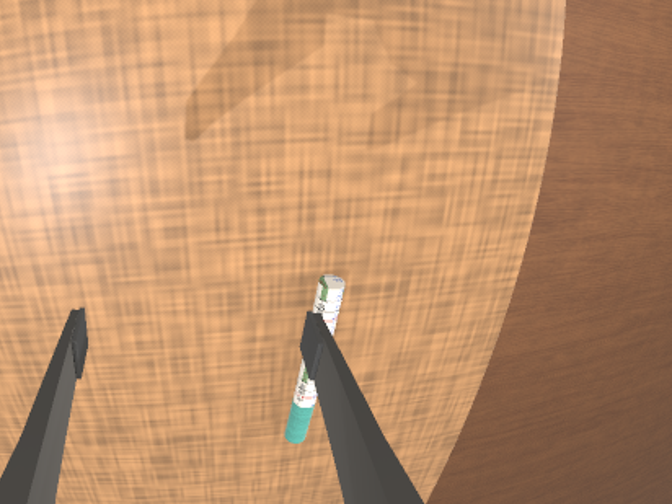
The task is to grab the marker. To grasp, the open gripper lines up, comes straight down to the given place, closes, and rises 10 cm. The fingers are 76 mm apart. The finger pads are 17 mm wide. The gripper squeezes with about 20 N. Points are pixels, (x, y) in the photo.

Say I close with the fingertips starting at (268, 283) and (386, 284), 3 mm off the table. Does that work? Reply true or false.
true
